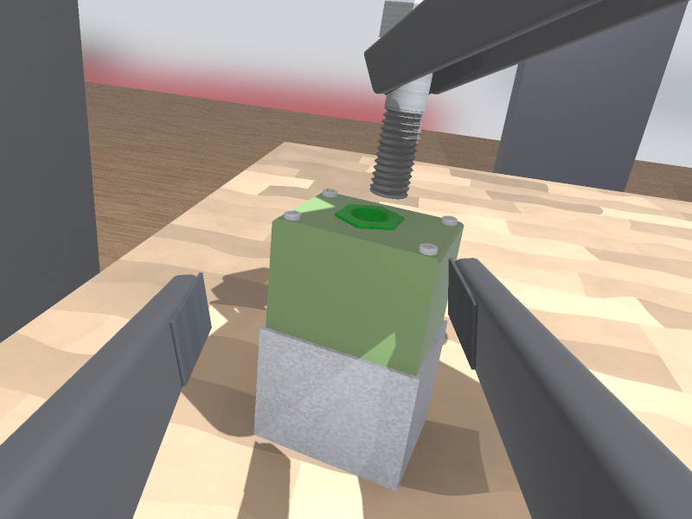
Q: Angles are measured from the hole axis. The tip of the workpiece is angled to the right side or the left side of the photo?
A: It is angled to the left side.

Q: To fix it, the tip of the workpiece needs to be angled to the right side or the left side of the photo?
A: It needs to be angled to the right side.

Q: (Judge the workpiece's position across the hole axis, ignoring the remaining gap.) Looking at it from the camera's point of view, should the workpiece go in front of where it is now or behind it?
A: front

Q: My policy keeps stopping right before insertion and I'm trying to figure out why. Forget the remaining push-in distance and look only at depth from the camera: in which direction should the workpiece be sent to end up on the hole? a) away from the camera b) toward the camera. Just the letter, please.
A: b

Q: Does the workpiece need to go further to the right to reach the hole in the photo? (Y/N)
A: N

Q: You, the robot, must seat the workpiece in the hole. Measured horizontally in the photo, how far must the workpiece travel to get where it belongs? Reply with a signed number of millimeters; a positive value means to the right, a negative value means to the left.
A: -5.9 mm

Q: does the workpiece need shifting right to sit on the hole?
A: no
